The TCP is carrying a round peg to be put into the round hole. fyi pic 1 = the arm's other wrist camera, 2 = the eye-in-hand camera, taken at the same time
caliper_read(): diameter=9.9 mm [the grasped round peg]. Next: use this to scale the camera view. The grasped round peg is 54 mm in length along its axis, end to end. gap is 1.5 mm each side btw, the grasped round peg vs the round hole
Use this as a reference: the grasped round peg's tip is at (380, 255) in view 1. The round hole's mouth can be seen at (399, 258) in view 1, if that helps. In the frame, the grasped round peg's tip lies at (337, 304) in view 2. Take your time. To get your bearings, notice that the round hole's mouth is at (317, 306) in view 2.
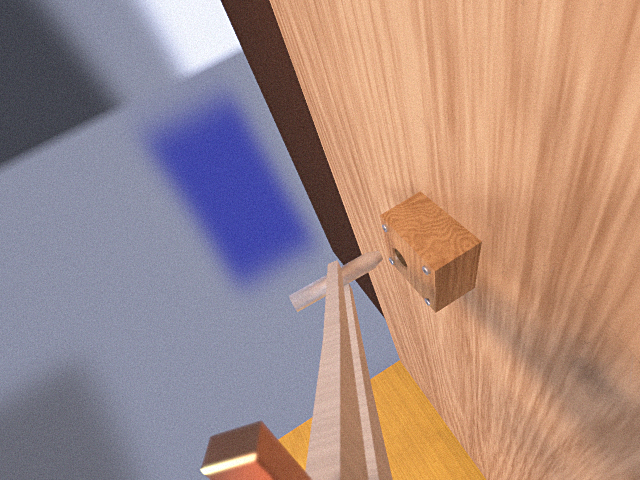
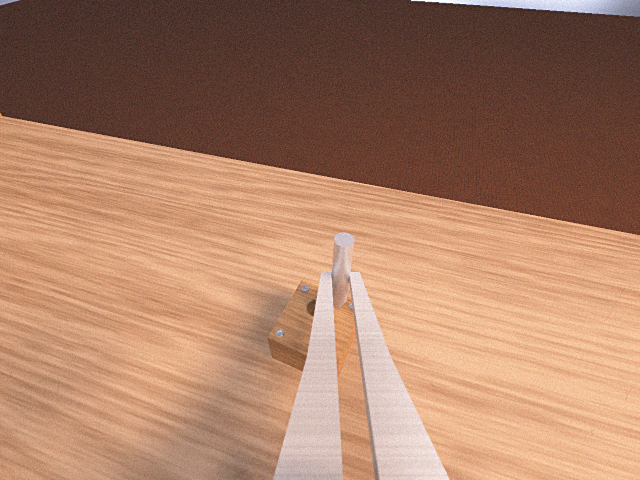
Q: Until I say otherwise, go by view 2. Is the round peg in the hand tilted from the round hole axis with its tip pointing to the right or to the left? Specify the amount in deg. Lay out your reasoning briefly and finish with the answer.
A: Tip at (337, 304)
50 mm back along its center line: (343, 245)
If it were straight, that would be at (341, 248)
The difference has a component of 2.1 px to the right
At about 2.04 px/mm, that's 2.1 / 2.04 = 1.0 mm
Its tail end leans asin(1.0 / 50) = 1° that way, so its tip points to the left
Answer: Left, 1 degree
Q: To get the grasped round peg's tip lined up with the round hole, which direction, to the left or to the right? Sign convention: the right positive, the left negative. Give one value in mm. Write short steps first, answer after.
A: Tip at (337, 304), round hole at (317, 306)
Gap along the axis ≈ 11.3 mm
Pushed straight in, it lands at (336, 313)
Its miss has a component of 19.9 px to the right
Scale that way ≈ 1.6 px/mm
Offset = 19.9 / 1.6 = 12.4 mm
Answer: -12.4
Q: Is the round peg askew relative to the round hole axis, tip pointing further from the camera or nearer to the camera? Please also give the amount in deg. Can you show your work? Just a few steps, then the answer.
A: If it were straight, the round peg would be seen about 33° from end-on
It's seen about 35° from end-on
Its tail end leans 35 - 33 = 2° further from the camera, so its tip points nearer to the camera
Answer: Nearer, 2 degrees
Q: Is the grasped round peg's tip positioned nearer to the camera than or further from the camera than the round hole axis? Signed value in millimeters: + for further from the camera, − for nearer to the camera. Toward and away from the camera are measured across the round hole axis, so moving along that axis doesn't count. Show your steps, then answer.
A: View 2: tip at (337, 304), round hole at (317, 306)
View 1: tip at (380, 255), round hole at (399, 258)
Let g be the gap along the axis, d the offset away from view 2's camera, and s the offset to the right in view 2
s ≈ 12.5 mm
In view 2 it looks 1.6 mm out along the axis: 0.53 g + 0.85 d - 0.05 s = 1.6
In view 1 it looks 7.8 mm out along the axis: 0.96 g + 0.22 d - 0.16 s = 7.8
Solving: g = 11.2 mm, d = -4.4 mm
Answer: -4.4
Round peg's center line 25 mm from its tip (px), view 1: (340, 277)
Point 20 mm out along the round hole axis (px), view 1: (371, 276)
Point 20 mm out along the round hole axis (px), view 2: (317, 288)
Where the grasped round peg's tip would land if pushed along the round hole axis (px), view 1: (397, 244)
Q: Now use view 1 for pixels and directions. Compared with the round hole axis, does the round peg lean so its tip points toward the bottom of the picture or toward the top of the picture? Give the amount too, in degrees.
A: Down, 2 degrees
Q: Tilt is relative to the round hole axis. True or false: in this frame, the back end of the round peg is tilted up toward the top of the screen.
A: True
